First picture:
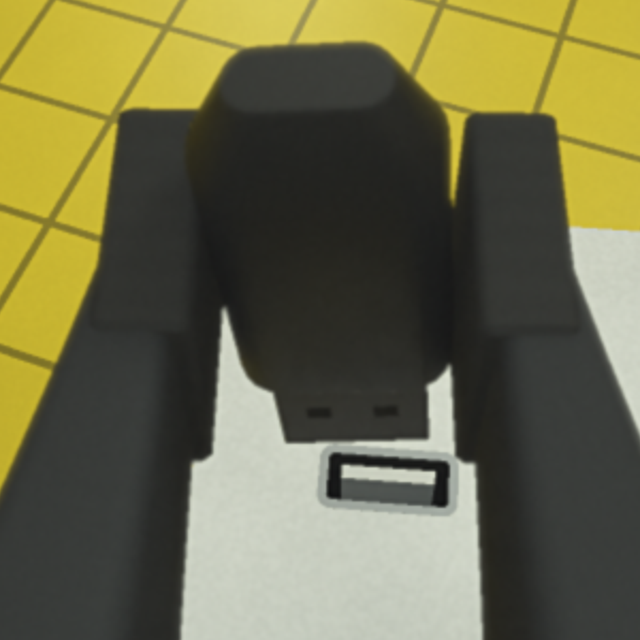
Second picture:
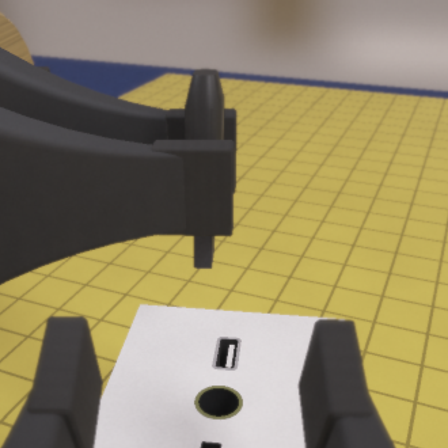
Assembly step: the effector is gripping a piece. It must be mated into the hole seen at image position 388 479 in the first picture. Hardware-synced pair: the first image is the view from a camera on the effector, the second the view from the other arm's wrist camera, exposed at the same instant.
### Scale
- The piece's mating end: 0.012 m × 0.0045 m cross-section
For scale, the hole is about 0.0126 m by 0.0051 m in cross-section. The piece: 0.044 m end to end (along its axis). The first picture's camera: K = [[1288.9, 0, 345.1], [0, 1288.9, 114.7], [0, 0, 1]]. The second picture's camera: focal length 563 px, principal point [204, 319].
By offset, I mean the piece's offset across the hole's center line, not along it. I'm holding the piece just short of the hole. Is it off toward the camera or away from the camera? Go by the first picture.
It's off toward the camera.
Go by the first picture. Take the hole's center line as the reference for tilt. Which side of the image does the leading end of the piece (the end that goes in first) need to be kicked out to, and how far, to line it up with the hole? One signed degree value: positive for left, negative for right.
5°
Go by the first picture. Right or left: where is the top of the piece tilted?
left
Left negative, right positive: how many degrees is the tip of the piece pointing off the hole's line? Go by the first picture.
5°
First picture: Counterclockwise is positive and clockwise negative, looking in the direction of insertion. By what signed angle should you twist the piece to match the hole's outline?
-4°
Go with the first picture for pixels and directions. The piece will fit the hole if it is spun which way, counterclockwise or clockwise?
clockwise
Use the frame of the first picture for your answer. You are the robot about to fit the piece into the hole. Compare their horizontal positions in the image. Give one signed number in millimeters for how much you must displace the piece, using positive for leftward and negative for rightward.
-3.3 mm
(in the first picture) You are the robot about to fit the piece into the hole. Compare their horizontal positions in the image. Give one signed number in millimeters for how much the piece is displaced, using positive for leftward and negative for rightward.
+3.3 mm
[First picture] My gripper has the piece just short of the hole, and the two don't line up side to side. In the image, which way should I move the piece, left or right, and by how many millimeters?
Right, 3.3 mm
